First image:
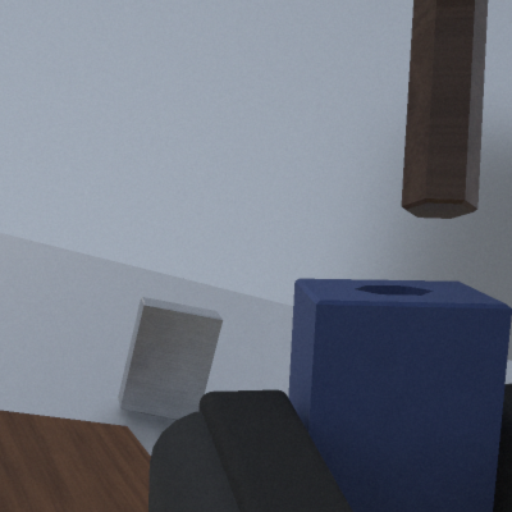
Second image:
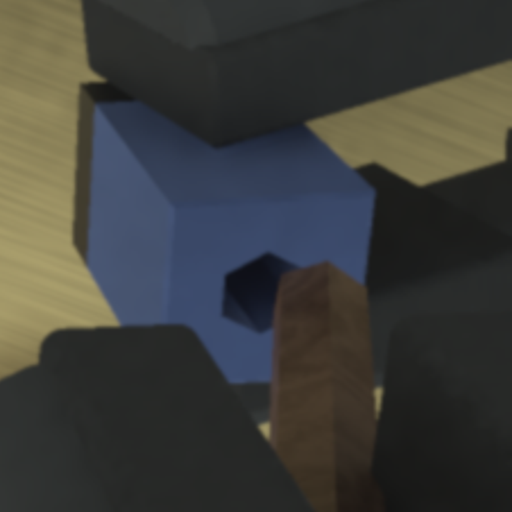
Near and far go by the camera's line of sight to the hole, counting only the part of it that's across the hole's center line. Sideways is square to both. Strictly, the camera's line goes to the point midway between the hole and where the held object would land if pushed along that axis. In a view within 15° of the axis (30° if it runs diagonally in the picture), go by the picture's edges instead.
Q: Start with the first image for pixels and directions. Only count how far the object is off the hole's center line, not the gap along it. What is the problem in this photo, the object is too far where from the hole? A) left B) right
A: B

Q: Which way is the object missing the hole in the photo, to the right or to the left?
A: It's missing it to the right.

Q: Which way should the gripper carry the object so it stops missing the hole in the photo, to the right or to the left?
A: It should carry it to the left.

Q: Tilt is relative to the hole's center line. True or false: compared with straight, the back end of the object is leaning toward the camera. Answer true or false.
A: false
